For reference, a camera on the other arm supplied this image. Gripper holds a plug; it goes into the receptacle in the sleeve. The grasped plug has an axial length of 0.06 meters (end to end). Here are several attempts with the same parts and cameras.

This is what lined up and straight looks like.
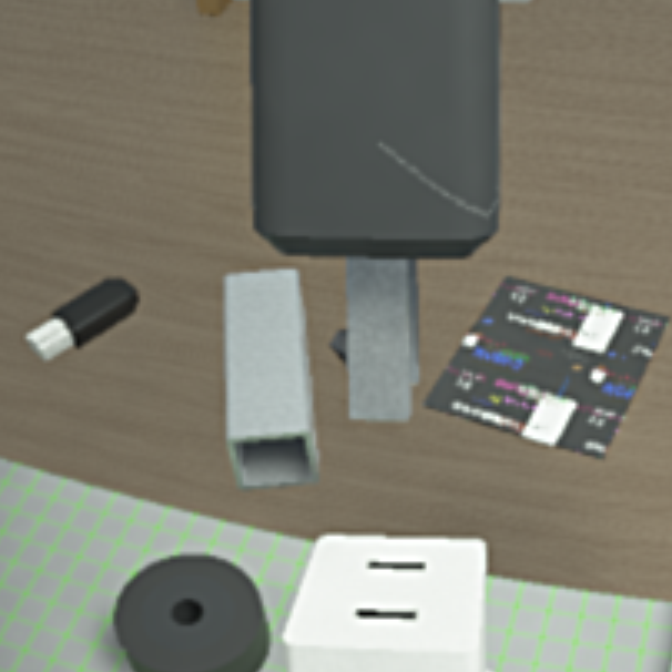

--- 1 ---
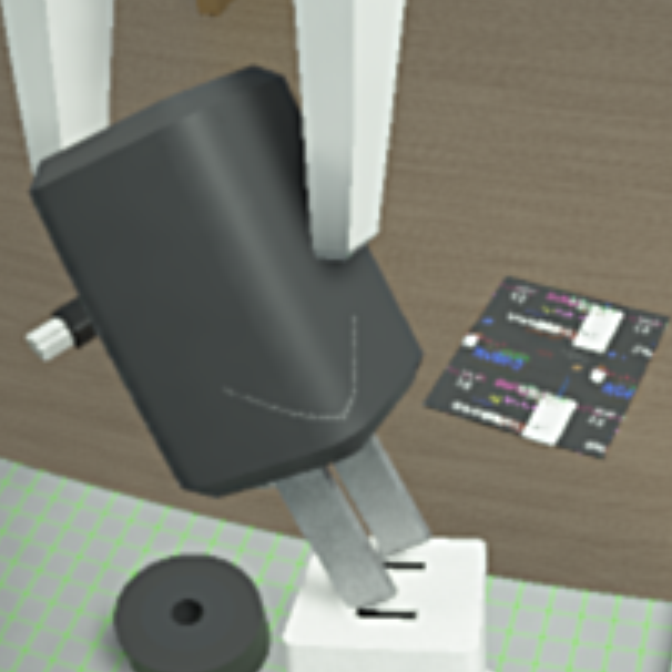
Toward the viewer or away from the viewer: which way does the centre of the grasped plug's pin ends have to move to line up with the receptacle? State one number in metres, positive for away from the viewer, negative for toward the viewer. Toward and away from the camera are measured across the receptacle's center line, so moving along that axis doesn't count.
-0.0002
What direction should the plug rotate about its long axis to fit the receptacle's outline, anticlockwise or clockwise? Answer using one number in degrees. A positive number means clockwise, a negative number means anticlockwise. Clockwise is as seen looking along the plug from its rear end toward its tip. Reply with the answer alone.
-14.5
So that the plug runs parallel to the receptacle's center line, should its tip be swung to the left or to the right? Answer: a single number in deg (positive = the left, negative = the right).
25.8
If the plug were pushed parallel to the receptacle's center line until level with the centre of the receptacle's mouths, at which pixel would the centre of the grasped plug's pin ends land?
(393, 588)
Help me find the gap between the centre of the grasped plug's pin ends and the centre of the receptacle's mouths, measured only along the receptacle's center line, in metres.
0.0020
